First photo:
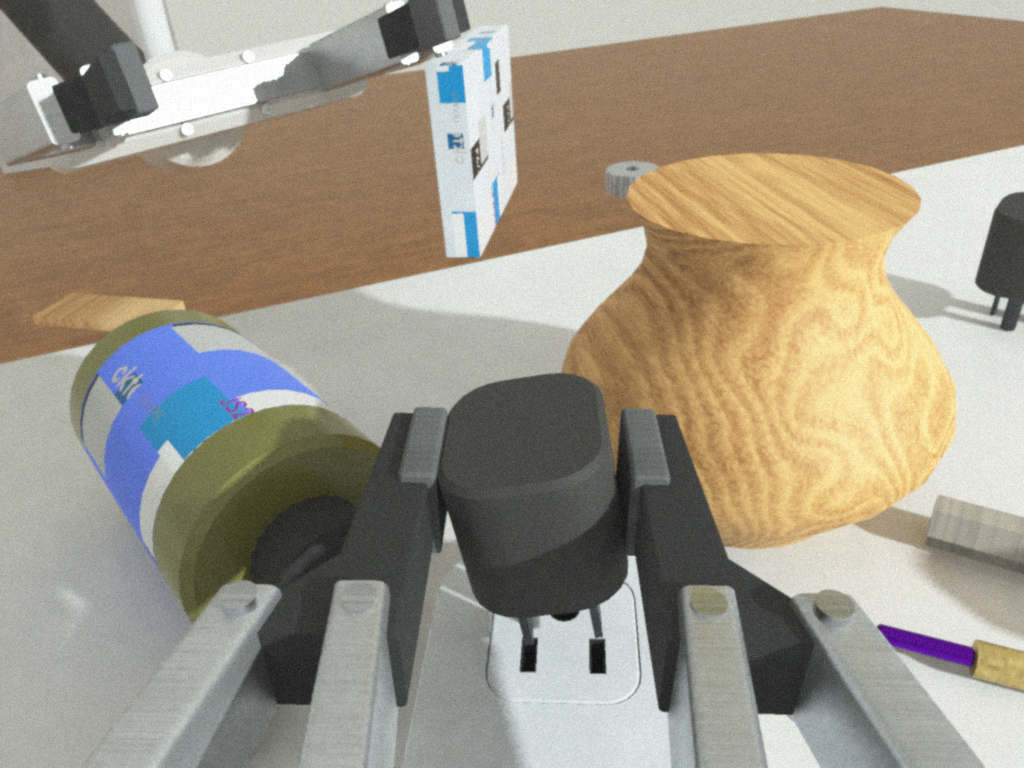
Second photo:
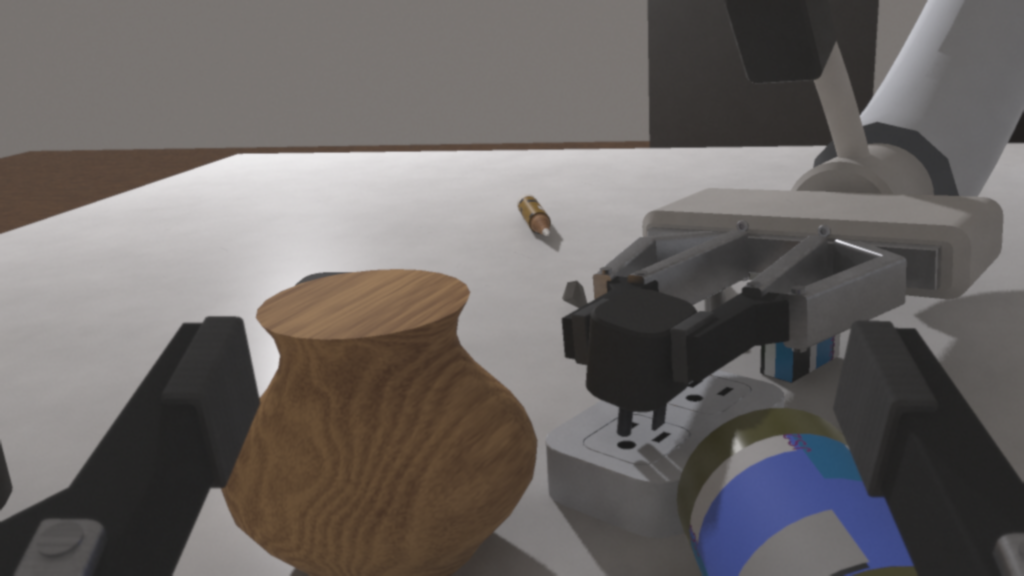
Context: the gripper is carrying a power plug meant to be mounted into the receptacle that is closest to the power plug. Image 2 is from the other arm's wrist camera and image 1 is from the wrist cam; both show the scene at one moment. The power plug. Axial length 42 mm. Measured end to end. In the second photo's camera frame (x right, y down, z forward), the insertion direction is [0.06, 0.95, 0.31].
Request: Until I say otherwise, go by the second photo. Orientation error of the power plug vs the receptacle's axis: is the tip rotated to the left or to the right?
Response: Left
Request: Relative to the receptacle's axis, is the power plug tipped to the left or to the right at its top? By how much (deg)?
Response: Right, 6 deg
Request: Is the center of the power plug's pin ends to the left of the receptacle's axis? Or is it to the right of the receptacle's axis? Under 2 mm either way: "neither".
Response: neither
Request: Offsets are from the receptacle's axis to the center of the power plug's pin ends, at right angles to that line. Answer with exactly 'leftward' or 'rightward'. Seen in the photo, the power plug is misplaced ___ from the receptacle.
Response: leftward
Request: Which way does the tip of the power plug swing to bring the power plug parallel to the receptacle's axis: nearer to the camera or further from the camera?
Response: Nearer
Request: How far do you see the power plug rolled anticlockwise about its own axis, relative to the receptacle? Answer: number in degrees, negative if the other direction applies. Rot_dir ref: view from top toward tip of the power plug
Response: 3
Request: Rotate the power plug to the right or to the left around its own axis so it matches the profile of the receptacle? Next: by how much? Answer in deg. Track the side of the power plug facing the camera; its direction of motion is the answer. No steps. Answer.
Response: Left, 3 deg
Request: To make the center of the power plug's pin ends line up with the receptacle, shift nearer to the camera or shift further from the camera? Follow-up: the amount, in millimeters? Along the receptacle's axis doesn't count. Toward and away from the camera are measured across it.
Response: Further, 2 mm
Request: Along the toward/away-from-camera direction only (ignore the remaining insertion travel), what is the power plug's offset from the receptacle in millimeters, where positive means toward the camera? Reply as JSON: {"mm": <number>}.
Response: {"mm": 2}
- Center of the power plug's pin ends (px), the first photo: (563, 607)
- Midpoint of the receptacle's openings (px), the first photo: (563, 632)
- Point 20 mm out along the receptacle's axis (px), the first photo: (560, 556)
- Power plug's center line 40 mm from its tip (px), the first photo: (524, 437)
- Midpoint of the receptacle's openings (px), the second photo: (636, 438)
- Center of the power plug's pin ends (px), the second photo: (633, 426)
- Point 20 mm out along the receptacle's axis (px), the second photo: (635, 382)
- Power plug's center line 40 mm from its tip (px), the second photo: (644, 316)
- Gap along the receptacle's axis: 5 mm
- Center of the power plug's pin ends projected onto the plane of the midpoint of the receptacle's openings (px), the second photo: (633, 440)
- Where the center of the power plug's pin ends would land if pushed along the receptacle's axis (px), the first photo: (563, 625)
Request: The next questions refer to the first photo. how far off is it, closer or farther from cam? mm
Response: farther, 2 mm
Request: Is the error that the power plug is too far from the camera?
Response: Yes
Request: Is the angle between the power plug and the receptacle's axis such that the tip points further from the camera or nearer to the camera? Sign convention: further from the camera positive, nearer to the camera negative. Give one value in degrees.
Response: -1
